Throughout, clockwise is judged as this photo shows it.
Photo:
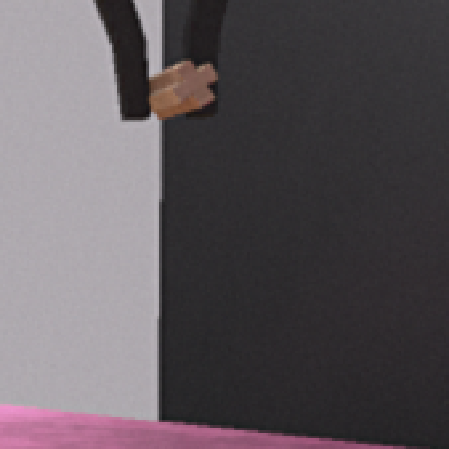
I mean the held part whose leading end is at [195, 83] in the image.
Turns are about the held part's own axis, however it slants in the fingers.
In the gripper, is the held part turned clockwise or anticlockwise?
anticlockwise
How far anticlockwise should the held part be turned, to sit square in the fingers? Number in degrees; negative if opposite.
-31.0
